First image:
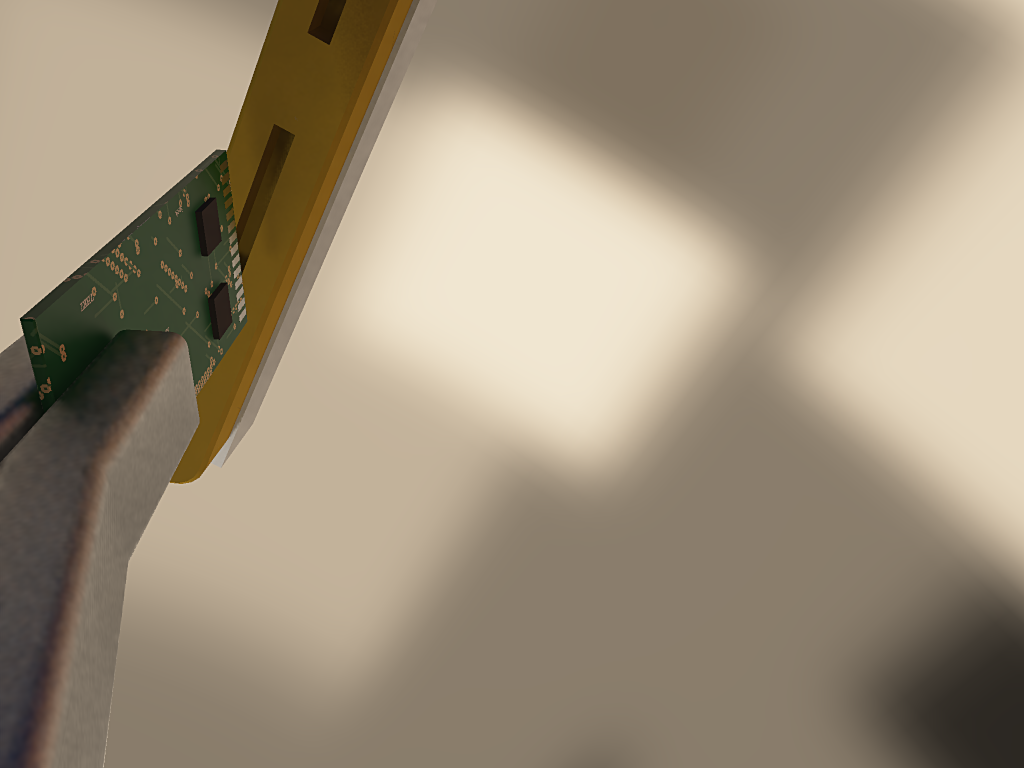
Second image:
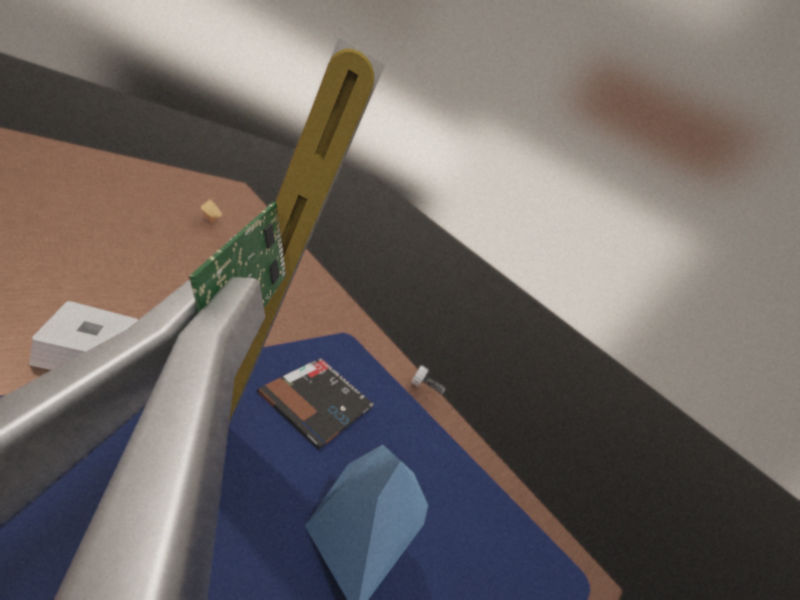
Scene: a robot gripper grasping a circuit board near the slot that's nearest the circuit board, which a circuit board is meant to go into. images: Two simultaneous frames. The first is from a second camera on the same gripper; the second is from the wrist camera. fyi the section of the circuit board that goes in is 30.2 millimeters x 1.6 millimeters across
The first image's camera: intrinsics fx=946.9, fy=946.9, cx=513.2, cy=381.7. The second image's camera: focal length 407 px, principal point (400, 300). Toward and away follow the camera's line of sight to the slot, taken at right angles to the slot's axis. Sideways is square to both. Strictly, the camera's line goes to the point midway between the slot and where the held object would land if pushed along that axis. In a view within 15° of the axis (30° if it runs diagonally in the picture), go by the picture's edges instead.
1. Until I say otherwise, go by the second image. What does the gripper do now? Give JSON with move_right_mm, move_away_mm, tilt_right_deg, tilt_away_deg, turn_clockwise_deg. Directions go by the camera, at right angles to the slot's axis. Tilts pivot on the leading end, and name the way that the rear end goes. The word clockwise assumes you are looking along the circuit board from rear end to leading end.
{"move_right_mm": 1.3, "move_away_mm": -0.2, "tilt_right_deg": 4, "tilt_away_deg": -5, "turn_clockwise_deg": 26}
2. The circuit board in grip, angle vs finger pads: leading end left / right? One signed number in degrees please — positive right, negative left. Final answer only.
0
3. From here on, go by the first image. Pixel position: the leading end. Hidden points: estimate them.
(233, 239)
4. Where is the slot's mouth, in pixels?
(255, 208)
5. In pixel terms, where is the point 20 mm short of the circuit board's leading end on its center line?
(191, 287)
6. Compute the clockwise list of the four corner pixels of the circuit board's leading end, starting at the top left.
(216, 149), (226, 149), (247, 320), (238, 320)
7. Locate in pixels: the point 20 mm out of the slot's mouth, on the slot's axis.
(206, 252)
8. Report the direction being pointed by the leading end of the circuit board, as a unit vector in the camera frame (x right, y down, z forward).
[0.05, -0.49, 0.87]
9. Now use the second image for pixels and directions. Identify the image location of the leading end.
(279, 240)
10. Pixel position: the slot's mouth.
(288, 231)
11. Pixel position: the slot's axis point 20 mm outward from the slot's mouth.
(279, 248)
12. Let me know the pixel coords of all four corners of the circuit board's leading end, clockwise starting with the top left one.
(272, 202), (276, 202), (286, 275), (282, 275)
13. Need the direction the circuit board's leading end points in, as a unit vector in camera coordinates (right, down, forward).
[0.05, -0.49, 0.87]
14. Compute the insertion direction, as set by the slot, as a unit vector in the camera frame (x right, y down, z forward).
[-0.06, -0.47, 0.88]
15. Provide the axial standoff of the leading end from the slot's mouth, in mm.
12.6
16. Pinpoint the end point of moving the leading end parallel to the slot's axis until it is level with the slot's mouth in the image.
(285, 230)
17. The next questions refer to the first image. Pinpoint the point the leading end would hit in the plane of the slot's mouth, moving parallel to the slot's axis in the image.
(262, 211)
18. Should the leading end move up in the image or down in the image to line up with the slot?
up
